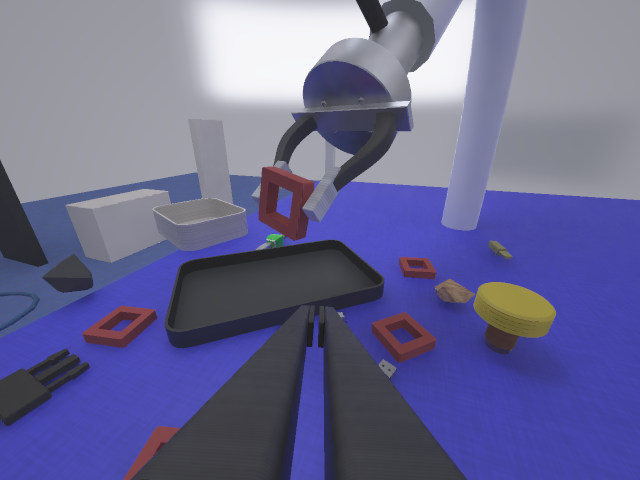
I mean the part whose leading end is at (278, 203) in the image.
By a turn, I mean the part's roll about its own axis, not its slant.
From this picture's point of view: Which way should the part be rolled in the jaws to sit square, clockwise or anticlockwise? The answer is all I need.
Anticlockwise

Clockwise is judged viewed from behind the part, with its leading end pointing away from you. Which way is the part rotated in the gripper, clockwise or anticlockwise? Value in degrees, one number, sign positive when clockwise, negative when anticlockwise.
-9.9

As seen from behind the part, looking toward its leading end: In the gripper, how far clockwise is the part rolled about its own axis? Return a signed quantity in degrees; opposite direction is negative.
-9.9
